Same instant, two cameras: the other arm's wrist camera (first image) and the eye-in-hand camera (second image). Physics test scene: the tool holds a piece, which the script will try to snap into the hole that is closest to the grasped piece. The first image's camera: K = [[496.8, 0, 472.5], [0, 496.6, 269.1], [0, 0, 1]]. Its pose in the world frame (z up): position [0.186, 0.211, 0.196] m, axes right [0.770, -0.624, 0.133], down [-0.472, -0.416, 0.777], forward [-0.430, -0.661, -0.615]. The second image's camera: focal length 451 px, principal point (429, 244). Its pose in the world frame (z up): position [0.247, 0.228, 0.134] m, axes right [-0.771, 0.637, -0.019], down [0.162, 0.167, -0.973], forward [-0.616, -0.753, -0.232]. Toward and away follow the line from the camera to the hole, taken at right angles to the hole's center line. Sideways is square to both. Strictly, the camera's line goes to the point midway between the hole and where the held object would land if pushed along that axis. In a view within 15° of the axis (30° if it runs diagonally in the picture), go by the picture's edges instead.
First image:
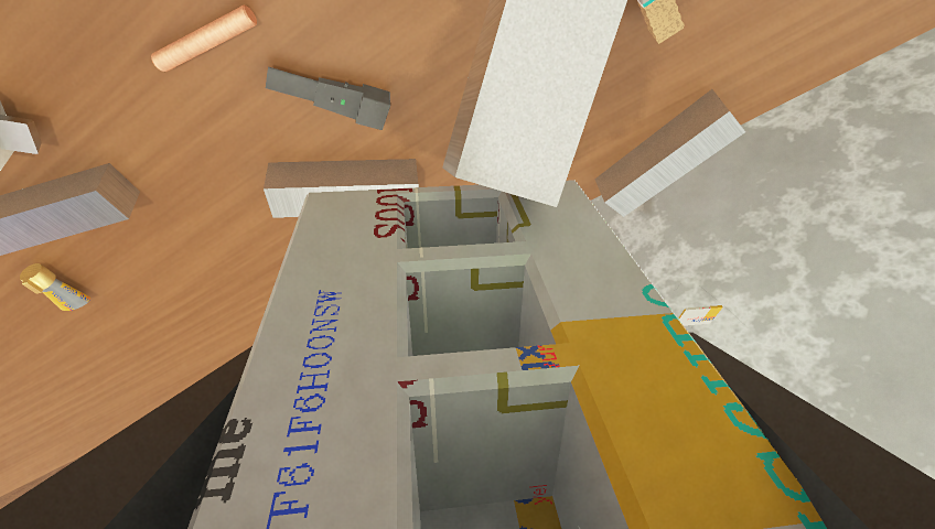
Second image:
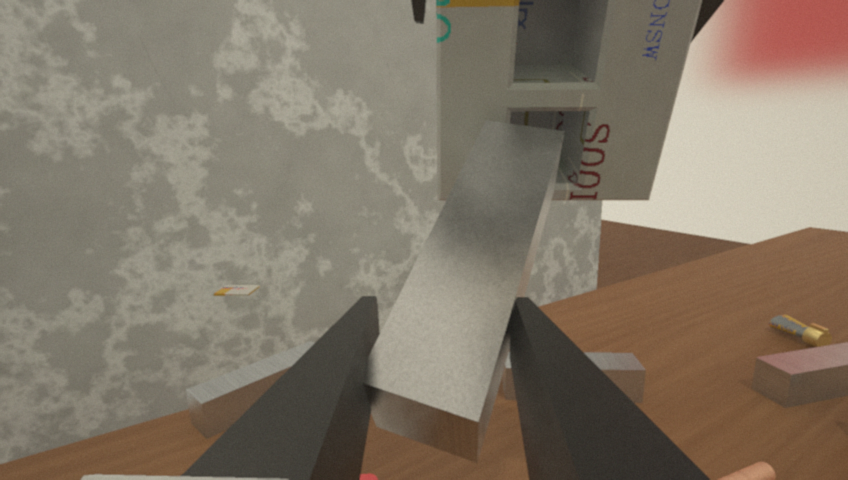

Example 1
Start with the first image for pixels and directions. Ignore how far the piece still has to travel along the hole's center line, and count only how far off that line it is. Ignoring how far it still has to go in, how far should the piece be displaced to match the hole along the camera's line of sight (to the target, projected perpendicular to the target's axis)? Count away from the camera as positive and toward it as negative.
-0.7 mm

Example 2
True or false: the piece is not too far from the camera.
False

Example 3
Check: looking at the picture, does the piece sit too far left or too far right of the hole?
Too far right

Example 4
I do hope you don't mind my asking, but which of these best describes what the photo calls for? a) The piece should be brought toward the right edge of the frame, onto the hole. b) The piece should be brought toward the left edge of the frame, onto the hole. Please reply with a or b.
b

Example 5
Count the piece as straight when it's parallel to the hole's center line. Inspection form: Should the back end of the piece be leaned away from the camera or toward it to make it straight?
The back end should be leaned 20° toward the camera.

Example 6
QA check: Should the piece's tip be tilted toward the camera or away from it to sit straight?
The tip should be tilted 20° away from the camera.

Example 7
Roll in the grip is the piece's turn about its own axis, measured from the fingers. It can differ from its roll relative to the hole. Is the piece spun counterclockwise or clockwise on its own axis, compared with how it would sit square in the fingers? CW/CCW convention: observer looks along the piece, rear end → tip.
counterclockwise
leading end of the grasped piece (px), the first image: (495, 186)
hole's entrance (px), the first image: (456, 215)
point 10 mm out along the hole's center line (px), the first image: (455, 165)
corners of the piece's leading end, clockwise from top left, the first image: (442, 167), (527, 193), (556, 207), (455, 177)
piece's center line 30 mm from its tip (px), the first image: (547, 16)
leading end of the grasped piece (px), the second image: (521, 157)
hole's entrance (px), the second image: (546, 150)
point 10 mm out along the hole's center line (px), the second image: (554, 164)
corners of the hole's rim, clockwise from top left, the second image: (511, 112), (591, 112), (578, 185), (505, 185)
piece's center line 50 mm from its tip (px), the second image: (458, 322)
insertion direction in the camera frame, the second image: [0.03, -0.52, 0.85]
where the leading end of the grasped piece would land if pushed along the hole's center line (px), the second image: (517, 149)
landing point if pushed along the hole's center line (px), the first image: (494, 214)

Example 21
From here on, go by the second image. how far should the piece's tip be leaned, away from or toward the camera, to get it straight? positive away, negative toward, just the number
+6°

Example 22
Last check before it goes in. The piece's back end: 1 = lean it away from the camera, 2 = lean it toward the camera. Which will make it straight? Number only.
2
